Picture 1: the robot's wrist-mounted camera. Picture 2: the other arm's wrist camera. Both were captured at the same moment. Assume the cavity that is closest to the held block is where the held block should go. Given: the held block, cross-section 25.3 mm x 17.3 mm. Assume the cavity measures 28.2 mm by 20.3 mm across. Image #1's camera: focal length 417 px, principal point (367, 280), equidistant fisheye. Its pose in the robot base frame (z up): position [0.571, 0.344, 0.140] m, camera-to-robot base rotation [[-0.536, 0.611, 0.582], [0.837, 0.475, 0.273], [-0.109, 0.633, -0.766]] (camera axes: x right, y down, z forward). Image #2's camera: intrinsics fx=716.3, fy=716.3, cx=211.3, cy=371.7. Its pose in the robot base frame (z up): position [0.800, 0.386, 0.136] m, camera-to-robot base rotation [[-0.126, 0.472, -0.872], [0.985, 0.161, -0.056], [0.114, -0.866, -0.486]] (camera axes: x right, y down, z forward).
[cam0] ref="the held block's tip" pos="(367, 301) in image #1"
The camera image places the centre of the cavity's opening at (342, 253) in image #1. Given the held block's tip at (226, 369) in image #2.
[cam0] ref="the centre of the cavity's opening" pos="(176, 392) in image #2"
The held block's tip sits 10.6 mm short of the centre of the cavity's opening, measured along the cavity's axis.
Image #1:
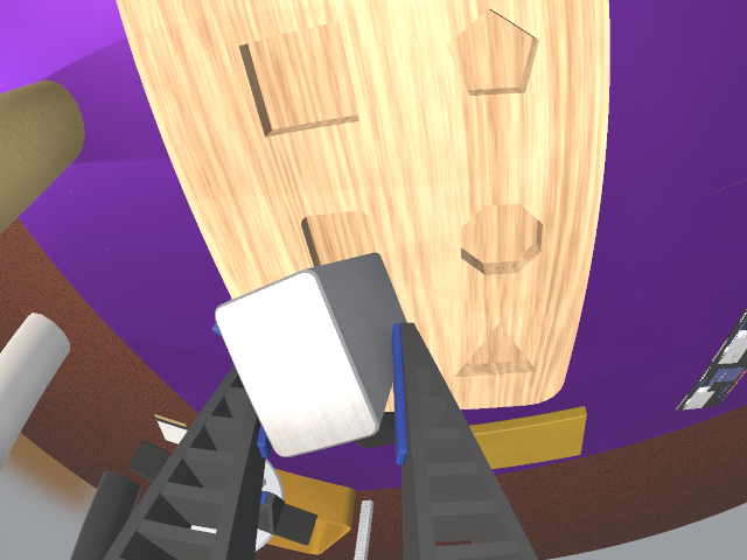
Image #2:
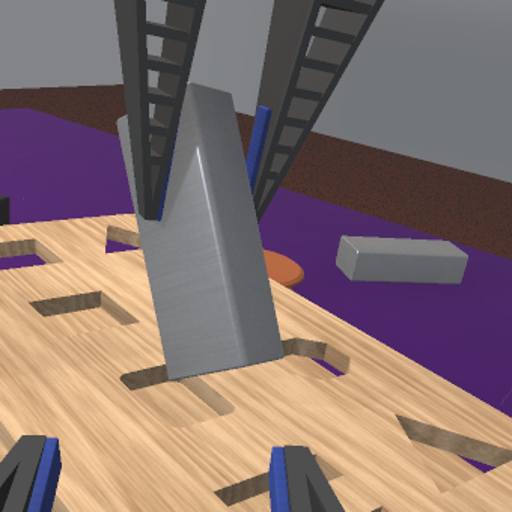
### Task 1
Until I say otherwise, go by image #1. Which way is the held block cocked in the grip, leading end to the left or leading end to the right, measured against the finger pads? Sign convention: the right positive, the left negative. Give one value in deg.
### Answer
10

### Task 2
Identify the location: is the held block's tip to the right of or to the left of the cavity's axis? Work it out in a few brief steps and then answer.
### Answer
Leading end at (367, 301), cavity at (342, 253)
Gap along the axis ≈ 10.6 mm
Pushed straight in, it lands at (371, 278)
Its miss has a component of 33.2 px to the right
Scale that way ≈ 3.28 px/mm
Offset = 33.2 / 3.28 = 10.1 mm
Answer: right

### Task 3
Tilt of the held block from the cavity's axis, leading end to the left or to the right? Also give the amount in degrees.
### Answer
10° right

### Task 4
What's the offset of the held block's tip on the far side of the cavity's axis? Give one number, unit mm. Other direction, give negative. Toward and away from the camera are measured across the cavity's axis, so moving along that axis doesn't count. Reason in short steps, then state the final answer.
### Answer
Image #1: leading end at (367, 301), cavity at (342, 253)
Image #2: leading end at (226, 369), cavity at (176, 392)
Let g be the gap along the axis, d the offset away from image #1's camera, and s the offset to the right in image #1
s ≈ 10.1 mm
In image #1 it looks 11.6 mm out along the axis: 0.6 g + 0.8 d - 0.05 s = 11.6
In image #2 it looks 6.9 mm out along the axis: 0.86 g - 0.5 d + 0.14 s = 6.9
Solving: g = 10.6 mm, d = 7.2 mm
Answer: 7.2

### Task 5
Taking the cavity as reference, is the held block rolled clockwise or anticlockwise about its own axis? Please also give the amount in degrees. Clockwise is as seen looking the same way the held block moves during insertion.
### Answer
16° anticlockwise

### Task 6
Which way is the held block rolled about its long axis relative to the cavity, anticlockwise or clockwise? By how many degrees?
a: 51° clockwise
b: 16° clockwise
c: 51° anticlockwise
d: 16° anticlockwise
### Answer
d

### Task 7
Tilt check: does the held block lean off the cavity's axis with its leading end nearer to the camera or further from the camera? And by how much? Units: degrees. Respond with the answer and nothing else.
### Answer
32° further

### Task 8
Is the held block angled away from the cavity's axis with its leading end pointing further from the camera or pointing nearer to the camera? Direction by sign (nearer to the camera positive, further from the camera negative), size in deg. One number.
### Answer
-32

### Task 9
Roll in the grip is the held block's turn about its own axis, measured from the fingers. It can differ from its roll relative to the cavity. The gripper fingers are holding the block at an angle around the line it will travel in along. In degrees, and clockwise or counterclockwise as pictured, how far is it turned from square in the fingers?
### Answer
25 degrees, counterclockwise

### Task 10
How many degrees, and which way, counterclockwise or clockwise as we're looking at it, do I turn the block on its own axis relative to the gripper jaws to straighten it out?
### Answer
25 degrees clockwise

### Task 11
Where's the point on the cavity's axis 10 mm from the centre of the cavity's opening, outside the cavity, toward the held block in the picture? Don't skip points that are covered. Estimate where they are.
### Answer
(337, 274)

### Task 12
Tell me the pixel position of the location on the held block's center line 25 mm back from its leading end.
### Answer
(350, 317)

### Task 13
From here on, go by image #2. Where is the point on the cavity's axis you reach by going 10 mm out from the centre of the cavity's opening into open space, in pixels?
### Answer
(179, 358)

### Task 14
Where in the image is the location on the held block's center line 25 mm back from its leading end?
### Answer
(206, 270)

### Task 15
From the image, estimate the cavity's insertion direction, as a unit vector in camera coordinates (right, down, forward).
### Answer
[-0.11, 0.87, 0.49]

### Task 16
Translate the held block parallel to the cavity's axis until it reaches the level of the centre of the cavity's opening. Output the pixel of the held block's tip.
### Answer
(221, 406)

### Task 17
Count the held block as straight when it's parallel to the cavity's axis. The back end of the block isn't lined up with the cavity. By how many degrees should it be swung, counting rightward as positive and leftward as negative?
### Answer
+19°

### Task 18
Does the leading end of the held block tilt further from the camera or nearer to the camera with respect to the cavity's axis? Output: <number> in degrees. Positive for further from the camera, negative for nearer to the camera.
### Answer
-28
